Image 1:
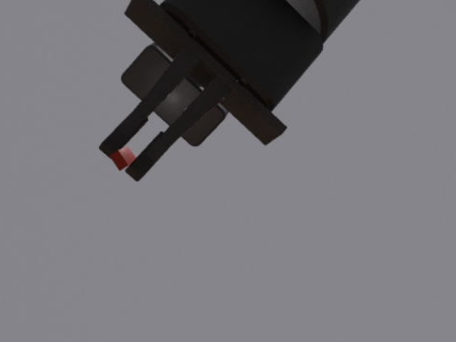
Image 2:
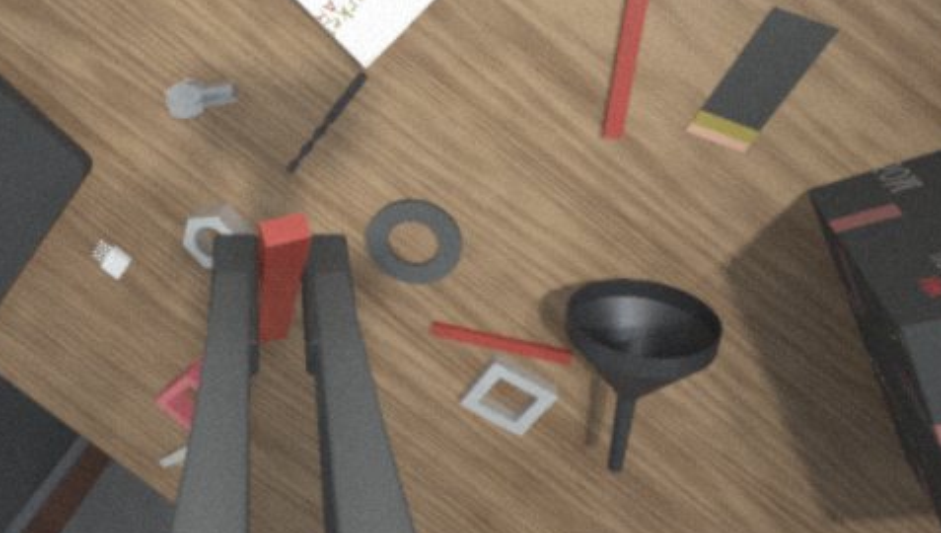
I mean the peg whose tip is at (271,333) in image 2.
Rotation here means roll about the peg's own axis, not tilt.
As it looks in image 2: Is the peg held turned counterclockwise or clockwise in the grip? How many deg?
14° counterclockwise
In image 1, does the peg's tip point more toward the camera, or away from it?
toward
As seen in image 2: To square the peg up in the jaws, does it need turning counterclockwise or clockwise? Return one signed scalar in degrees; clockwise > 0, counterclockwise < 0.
14
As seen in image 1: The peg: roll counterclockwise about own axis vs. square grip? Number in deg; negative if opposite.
-14
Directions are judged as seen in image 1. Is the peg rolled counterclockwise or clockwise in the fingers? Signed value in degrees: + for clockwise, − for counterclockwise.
14
